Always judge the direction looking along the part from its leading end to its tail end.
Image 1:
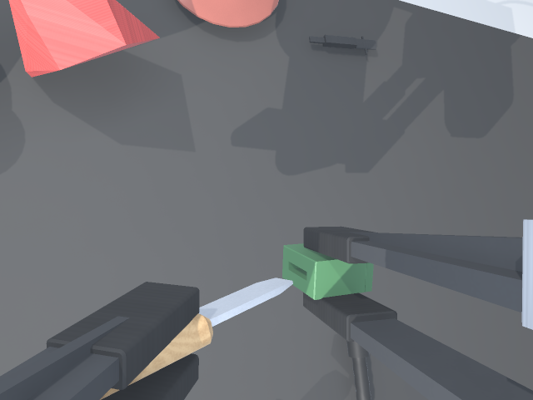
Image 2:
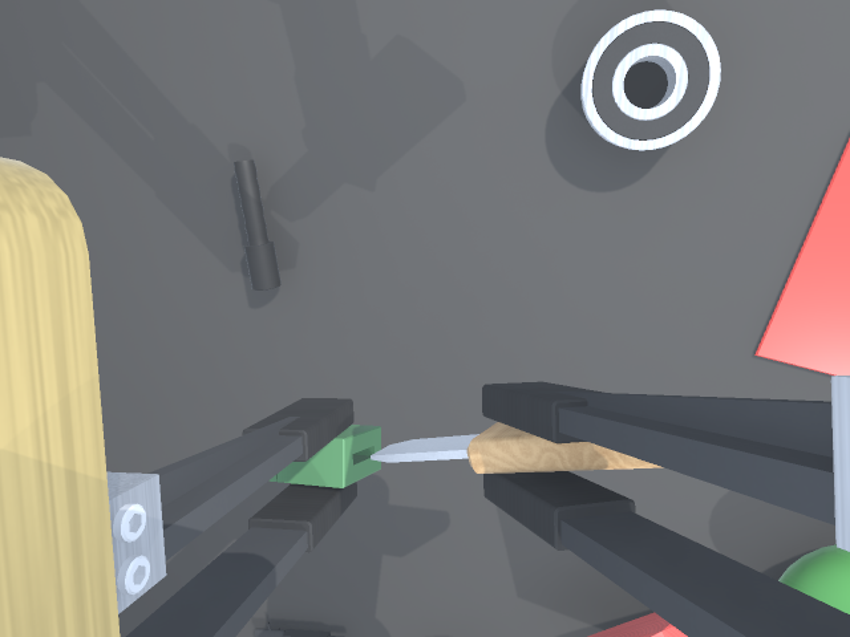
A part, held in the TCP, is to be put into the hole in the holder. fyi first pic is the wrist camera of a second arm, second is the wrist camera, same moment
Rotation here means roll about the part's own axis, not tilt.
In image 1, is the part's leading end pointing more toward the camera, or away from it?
Away
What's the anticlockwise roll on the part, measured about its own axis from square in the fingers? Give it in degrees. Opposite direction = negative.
-10
